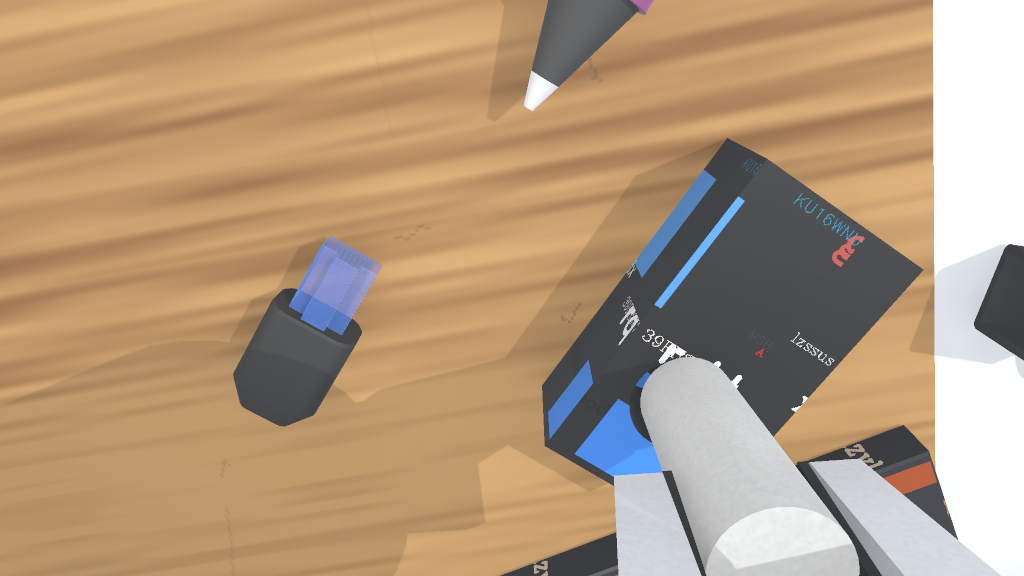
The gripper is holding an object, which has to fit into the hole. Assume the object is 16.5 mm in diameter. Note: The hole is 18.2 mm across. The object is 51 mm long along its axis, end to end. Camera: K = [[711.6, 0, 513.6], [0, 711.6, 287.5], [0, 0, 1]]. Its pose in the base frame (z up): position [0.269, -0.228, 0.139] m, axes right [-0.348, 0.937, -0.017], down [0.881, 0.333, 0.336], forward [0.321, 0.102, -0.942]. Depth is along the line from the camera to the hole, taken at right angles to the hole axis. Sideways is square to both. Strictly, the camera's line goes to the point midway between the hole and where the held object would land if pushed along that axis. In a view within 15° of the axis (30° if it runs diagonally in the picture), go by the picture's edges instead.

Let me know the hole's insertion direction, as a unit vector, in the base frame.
[0.00, 0.00, -1.00]
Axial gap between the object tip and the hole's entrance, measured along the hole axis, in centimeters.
0.1 cm
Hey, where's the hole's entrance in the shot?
(679,405)
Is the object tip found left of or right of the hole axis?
right
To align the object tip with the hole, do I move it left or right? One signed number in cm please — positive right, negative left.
-0.1
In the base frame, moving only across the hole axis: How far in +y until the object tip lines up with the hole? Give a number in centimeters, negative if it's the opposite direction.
0.0
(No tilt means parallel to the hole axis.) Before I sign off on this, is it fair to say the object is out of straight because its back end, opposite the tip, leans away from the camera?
No
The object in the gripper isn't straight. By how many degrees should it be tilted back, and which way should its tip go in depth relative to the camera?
7°, tip toward the camera
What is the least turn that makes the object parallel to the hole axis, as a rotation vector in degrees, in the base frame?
[-3, 6, 0]
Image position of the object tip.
(685,399)
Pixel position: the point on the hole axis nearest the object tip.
(680,408)
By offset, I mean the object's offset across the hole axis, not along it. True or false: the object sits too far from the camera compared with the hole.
False
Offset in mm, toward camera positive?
1 mm
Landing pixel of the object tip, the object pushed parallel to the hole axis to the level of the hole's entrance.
(684,396)
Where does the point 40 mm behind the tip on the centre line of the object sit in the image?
(751,520)
